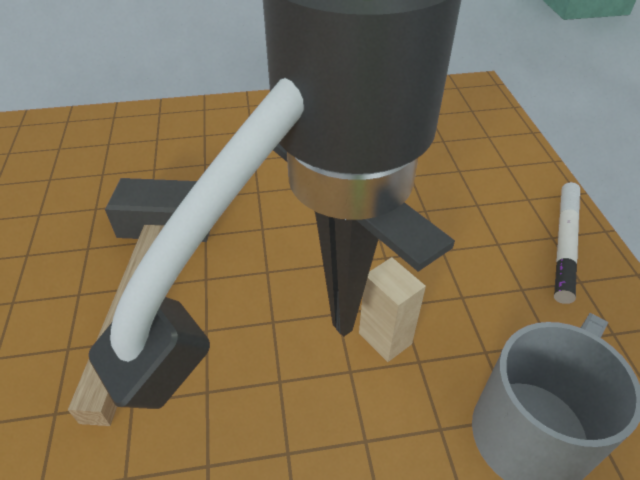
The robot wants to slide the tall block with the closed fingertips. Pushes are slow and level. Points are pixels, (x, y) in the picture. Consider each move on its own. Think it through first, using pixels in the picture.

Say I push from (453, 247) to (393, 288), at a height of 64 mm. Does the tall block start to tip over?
Center of mass: (389, 311)
The push is 64 mm up, and the edge of the base is 13 mm past the center of mass.
Tipping takes table friction over about 0.2, and most tables have more.
Answer: Yes

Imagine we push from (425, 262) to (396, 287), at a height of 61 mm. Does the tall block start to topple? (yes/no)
Center of mass: (389, 311)
The push is 61 mm up, and the edge of the base is 13 mm past the center of mass.
Tipping takes table friction over about 0.2, and most tables have more.
Answer: yes
